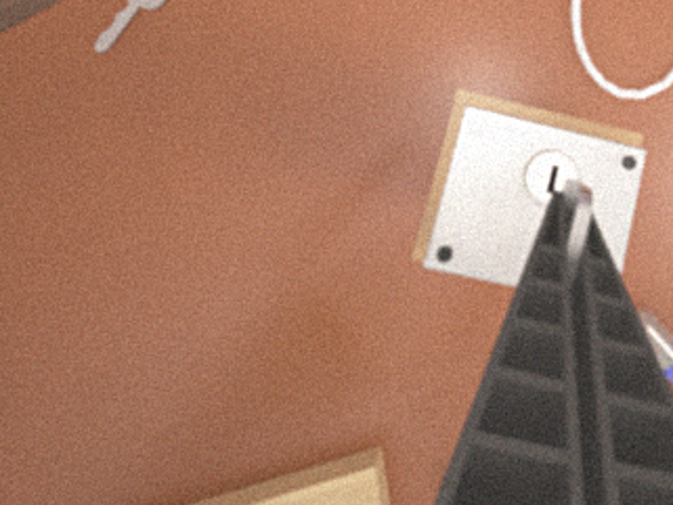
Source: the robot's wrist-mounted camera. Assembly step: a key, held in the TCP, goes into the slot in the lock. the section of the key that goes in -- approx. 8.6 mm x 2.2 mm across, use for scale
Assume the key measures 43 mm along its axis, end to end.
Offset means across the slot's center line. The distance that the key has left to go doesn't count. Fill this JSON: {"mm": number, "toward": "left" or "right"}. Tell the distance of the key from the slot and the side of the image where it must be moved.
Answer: {"mm": 1.8, "toward": "right"}
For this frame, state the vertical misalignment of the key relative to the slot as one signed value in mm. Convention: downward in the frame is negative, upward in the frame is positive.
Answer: -6.9 mm
